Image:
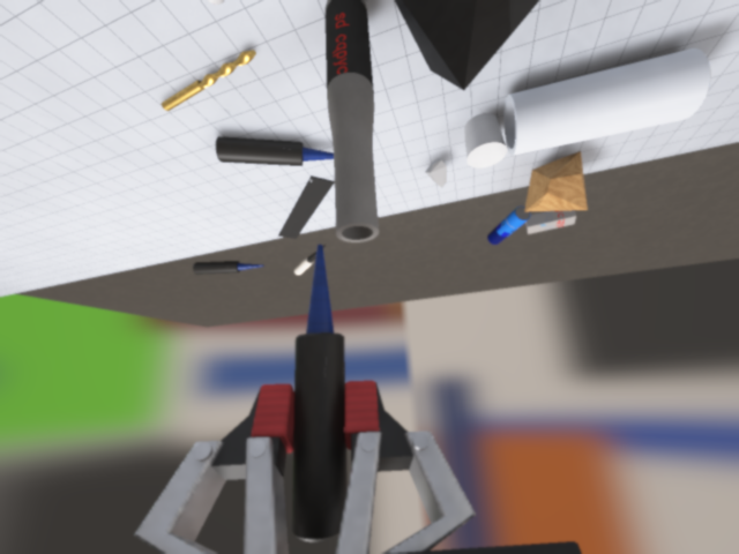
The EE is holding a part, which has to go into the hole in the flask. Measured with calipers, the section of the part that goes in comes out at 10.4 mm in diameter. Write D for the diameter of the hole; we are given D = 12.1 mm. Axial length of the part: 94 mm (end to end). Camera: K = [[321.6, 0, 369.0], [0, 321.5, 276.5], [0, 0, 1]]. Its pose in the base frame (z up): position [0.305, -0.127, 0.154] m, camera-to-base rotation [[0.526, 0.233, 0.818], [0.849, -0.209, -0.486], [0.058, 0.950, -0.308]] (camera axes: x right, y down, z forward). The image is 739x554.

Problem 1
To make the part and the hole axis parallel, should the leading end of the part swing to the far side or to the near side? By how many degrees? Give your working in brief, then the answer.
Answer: If it were straight, the part would be seen about 66° from end-on
It's seen about 69° from end-on
Its back end leans 69 - 66 = 3° to the far side, so its leading end points to the near side
Answer: far side, 3°
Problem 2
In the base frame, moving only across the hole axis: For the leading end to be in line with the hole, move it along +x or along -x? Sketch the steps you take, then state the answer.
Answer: Move right ≈ 14.5 mm, along [0.59, 0.81, 0.00]
Move to the far side ≈ -5.4 mm, along [0.81, -0.59, 0.00]
x: 14.5 × 0.59 + -5.4 × 0.81 = 4.2 mm
Answer: +x
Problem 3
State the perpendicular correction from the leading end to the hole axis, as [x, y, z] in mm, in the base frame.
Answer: [4.2, 14.9, 0.0]
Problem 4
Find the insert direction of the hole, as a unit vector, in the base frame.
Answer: [0.00, 0.00, -1.00]
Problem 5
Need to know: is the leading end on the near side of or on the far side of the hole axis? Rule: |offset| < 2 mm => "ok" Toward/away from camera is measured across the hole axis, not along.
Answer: far side
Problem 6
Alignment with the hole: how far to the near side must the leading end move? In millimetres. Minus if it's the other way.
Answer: 5.4
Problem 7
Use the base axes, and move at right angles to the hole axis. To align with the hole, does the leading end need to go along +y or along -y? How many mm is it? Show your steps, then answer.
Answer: Move right ≈ 14.5 mm, along [0.59, 0.81, 0.00]
Move to the far side ≈ -5.4 mm, along [0.81, -0.59, 0.00]
y: 14.5 × 0.81 + -5.4 × -0.59 = 14.9 mm
Answer: +y, 14.9 mm
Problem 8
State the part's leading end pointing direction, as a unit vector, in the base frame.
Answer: [-0.03, 0.04, -1.00]
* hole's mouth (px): (357, 233)
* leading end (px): (320, 245)
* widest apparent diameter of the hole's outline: 32 px
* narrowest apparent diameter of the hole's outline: 14 px
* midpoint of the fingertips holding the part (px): (320, 393)
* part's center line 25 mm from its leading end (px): (320, 308)
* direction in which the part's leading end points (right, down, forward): [-0.04, -0.96, 0.27]
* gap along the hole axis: 2.2 mm
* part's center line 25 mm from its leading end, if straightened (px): (320, 307)
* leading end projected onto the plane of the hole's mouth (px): (320, 240)
